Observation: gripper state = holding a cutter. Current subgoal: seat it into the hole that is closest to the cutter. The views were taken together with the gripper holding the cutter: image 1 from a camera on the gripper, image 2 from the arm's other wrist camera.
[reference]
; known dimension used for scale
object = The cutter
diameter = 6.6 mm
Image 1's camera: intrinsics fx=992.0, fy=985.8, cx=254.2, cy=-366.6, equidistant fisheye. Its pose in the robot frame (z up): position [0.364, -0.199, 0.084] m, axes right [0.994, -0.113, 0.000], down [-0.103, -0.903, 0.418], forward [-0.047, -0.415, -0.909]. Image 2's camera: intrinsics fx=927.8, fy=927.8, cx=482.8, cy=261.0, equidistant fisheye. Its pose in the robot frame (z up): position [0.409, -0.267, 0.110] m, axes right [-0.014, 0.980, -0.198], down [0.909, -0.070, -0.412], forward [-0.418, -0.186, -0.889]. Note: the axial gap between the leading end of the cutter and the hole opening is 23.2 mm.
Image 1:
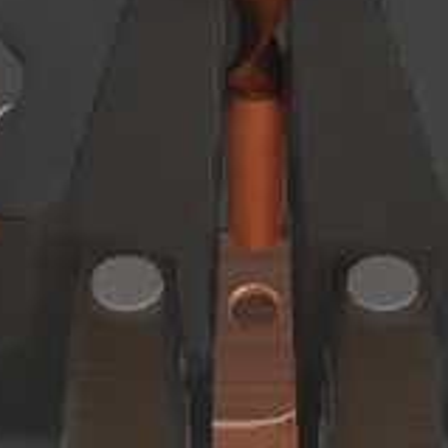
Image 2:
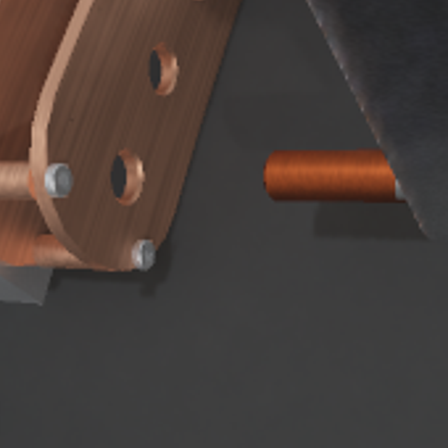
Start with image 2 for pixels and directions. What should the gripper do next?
It's lined up and straight, so push it straight in.
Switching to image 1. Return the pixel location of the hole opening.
(254, 306)
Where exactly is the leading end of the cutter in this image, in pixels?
(254, 232)
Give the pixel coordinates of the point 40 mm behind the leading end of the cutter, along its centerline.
(254, 39)
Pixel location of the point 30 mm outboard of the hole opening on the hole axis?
(254, 206)
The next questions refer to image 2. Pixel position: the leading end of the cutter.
(272, 175)
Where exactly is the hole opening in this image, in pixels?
(127, 176)
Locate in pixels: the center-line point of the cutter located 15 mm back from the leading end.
(380, 175)
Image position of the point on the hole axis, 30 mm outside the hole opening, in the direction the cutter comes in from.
(319, 176)
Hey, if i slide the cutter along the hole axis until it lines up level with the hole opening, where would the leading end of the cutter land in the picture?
(127, 176)
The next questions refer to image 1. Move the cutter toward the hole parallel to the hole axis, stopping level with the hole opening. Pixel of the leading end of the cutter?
(254, 306)
